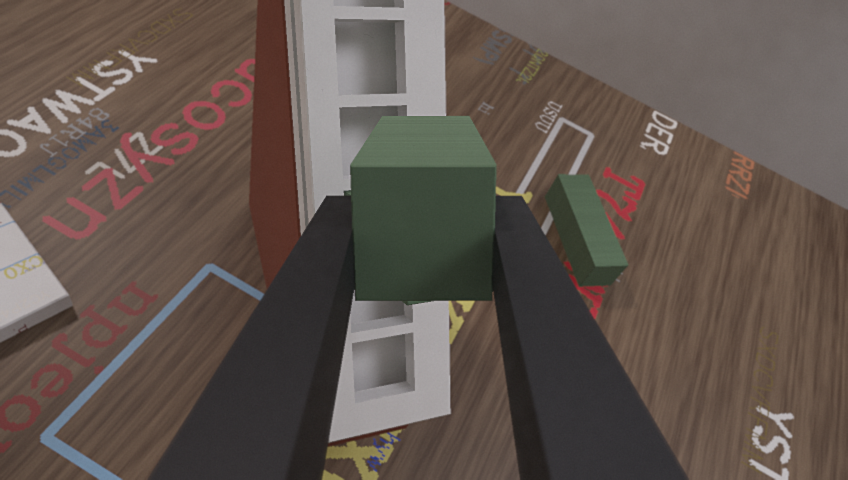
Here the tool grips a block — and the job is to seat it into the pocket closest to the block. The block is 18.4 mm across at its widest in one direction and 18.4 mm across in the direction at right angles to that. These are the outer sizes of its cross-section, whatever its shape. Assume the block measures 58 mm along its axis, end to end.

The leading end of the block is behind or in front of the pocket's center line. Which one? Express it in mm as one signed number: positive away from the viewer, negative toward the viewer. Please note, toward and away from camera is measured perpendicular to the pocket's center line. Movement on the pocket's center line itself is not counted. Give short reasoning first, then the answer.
Tip at (425, 159), pocket at (375, 141)
Gap along the axis ≈ 40.6 mm
Pushed straight in, it lands at (368, 145)
Its miss has a component of 5.8 px toward the viewer
Scale that way ≈ 3.49 px/mm
Offset = 5.8 / 3.49 = 1.7 mm
So: -1.7

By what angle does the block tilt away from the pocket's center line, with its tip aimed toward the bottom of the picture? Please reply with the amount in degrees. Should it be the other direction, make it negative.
-9

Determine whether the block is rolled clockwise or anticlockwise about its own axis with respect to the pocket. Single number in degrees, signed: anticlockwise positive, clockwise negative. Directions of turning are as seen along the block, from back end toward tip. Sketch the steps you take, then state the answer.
Across its tip, its midline runs from (383, 159) to (468, 159)
Matched to the pocket, that would run from (383, 159) to (468, 158)
So it's rolled about 1° clockwise
So: -1

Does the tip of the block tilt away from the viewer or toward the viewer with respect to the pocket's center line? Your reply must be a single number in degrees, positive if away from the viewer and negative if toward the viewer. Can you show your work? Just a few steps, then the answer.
Tip at (425, 159)
50 mm back along its center line: (423, 219)
If it were straight, that would be at (558, 190)
The difference has a component of 109.4 px toward the viewer
At about 6.04 px/mm, that's 109.4 / 6.04 = 18.1 mm
Its back end leans asin(18.1 / 50) = 21° that way, so its tip points away from the viewer
So: 21
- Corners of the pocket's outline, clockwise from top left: (339, 107), (406, 105), (408, 174), (343, 179)
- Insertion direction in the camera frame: [-0.39, -0.21, 0.90]
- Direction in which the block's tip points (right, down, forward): [0.00, -0.29, 0.96]
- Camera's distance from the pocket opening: 17.8 cm
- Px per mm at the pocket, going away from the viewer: 3.5
